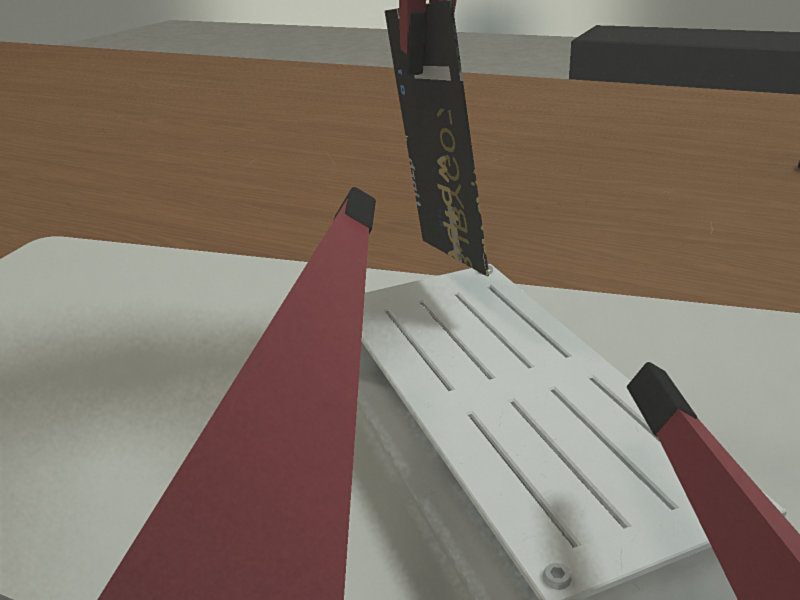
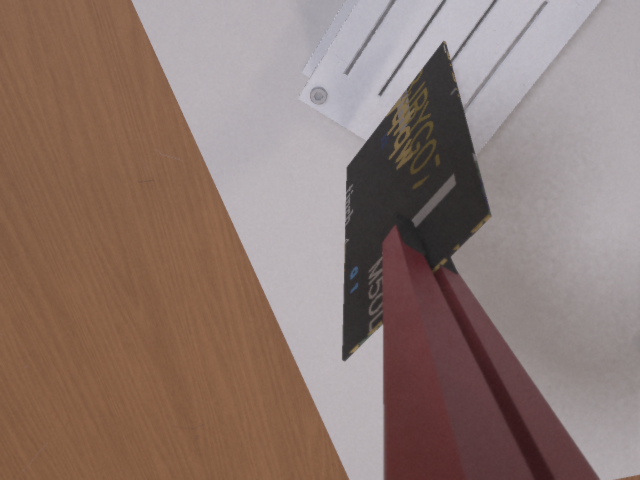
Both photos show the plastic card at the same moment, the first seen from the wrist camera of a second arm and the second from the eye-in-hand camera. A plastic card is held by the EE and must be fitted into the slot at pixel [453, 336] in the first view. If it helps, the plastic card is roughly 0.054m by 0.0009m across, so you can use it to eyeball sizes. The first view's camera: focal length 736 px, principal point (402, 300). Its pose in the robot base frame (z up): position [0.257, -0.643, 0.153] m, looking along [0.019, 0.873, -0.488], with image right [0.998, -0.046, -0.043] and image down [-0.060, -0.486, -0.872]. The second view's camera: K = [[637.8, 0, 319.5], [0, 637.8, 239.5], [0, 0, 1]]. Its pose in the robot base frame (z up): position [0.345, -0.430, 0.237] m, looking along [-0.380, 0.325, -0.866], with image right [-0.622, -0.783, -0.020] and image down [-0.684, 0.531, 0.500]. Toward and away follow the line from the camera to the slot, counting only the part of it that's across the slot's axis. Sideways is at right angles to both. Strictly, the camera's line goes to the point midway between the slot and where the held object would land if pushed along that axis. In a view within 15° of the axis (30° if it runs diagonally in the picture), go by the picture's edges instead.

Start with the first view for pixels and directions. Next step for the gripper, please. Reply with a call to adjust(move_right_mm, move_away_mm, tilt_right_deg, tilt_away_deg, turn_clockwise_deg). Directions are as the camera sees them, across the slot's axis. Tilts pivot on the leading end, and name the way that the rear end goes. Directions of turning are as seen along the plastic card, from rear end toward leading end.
adjust(-0.2, -27.3, 8, -7, 0)
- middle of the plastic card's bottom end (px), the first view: (453, 257)
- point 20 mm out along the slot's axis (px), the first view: (452, 284)
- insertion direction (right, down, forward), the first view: [0.04, 0.87, 0.49]
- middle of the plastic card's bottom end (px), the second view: (392, 108)
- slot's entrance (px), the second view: (460, 51)
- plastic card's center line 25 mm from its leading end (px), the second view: (396, 149)
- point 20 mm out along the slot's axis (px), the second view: (471, 66)
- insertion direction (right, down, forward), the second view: [0.02, -0.50, 0.87]
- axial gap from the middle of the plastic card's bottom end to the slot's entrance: 1.67 cm
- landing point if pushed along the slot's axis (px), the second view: (388, 93)
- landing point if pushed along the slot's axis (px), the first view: (453, 297)
